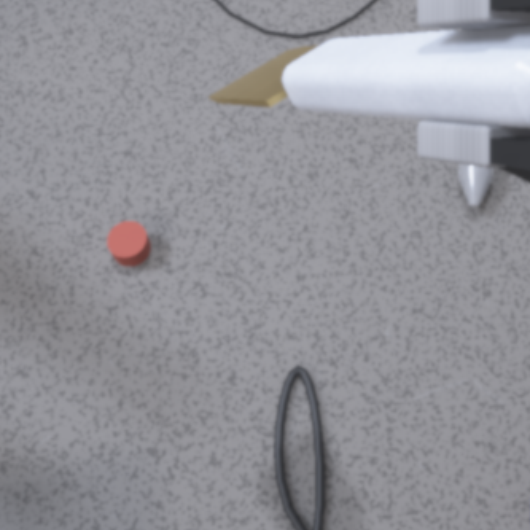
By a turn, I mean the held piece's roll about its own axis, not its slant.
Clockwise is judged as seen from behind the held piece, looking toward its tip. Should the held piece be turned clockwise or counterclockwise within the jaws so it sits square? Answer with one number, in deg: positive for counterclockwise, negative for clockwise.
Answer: -29
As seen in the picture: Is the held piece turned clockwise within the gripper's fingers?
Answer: No
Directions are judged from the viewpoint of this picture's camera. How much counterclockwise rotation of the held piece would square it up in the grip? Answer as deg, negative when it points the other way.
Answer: -29
